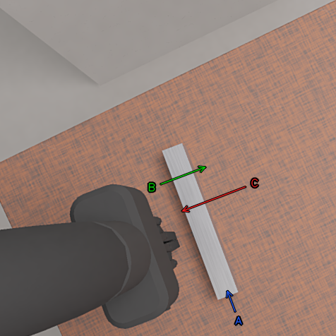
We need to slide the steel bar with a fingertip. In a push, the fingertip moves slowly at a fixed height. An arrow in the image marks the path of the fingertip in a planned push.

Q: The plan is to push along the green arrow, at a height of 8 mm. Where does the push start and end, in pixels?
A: From (160, 184) to (204, 167)

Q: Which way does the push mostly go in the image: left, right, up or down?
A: right

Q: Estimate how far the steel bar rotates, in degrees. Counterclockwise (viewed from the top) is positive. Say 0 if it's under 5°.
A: -25
